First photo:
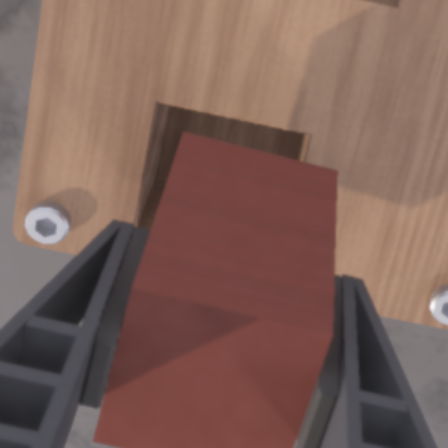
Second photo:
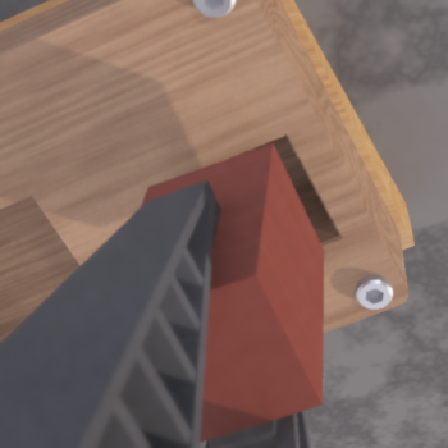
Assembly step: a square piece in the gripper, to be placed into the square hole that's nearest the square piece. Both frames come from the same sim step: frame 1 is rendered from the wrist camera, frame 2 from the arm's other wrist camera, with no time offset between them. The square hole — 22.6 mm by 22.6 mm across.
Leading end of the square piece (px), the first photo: (242, 216)
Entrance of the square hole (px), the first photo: (220, 184)
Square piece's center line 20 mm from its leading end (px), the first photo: (224, 312)
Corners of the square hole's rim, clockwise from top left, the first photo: (158, 104), (309, 136), (278, 260), (134, 231)
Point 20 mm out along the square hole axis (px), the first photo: (197, 270)
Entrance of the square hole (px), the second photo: (255, 211)
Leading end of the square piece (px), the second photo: (237, 219)
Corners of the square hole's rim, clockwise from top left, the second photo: (168, 184), (285, 136), (339, 237), (227, 280)
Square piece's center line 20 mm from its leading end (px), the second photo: (222, 301)
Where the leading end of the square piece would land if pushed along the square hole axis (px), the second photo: (241, 193)
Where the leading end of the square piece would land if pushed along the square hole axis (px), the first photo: (248, 187)
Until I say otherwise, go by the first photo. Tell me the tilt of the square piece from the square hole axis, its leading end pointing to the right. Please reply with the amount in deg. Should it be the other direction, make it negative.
-1
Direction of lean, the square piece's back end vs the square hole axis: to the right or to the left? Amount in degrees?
Right, 1°
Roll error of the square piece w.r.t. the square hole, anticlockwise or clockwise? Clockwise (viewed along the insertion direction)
Clockwise
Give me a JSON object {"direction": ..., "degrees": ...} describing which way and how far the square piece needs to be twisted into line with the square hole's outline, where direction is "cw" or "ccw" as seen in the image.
{"direction": "ccw", "degrees": 3}
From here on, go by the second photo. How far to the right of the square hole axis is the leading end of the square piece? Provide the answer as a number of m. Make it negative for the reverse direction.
-0.0028
